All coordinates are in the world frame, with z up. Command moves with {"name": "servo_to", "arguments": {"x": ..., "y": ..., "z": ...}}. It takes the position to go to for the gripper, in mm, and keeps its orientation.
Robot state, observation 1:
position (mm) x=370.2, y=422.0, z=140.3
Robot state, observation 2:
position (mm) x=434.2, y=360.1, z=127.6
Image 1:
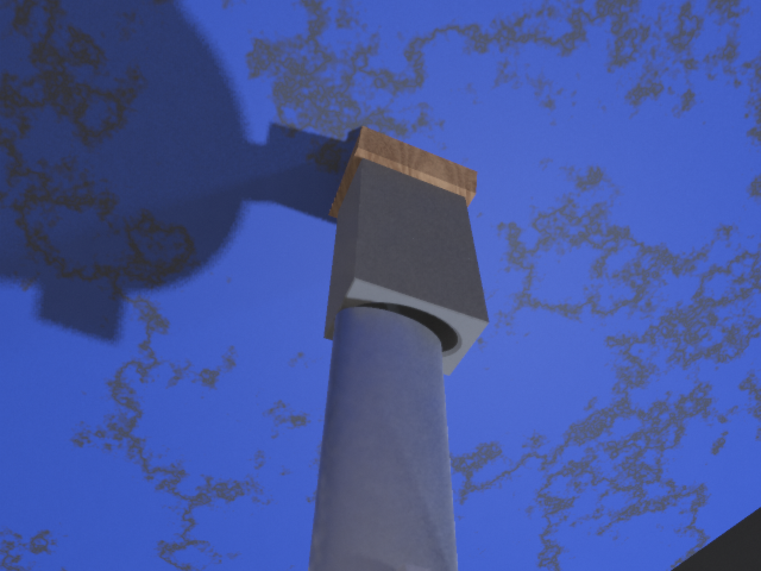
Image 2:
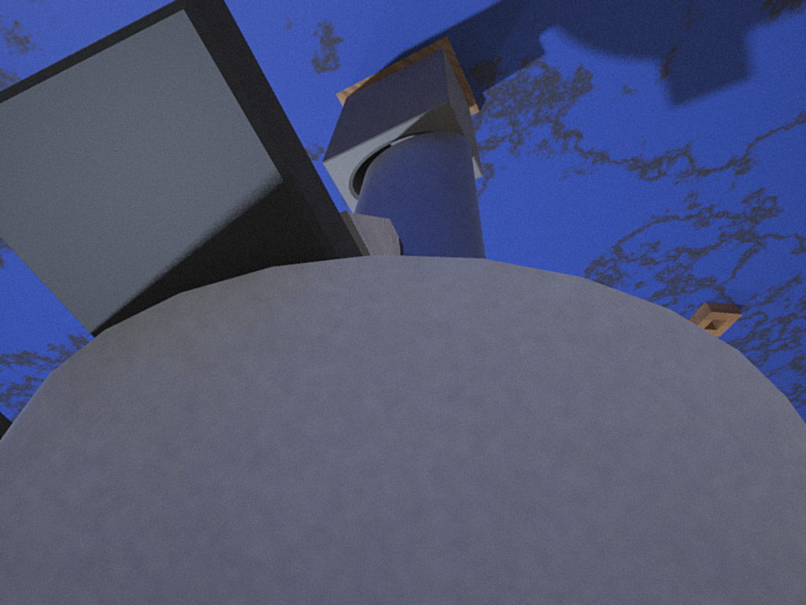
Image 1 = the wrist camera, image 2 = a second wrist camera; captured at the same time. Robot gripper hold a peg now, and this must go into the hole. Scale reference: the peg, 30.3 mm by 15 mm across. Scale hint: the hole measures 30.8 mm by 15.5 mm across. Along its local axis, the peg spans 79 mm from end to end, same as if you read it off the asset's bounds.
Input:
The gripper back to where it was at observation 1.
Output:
{"name": "servo_to", "arguments": {"x": 370.2, "y": 422.0, "z": 140.3}}
